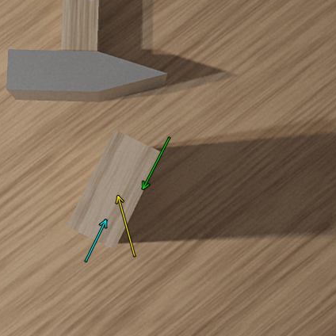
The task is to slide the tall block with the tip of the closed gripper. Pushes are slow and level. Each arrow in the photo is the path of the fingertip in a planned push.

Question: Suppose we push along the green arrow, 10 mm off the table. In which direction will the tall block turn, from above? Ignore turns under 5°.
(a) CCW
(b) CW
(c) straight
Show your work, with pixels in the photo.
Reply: The push goes from [169, 137] to [143, 188].
In the photo, it goes mostly down.
The center of mass is at [116, 193].
The push's line passes right of the center of mass.
Pushing down, right of the center of mass, turns it clockwise.
Answer: b
